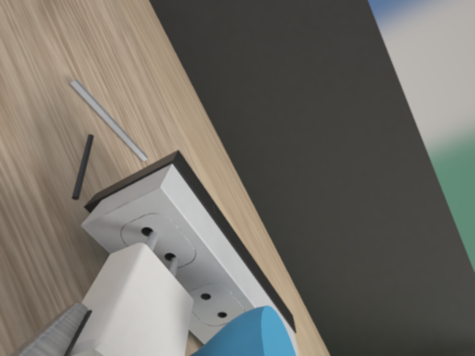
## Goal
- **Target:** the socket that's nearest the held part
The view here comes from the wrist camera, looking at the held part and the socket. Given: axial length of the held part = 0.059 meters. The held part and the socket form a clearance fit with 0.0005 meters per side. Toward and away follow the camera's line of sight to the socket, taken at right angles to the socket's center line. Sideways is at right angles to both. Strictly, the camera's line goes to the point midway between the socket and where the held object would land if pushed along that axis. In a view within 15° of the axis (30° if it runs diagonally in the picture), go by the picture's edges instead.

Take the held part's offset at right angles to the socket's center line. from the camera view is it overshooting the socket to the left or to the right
to the right
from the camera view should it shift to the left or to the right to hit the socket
to the left
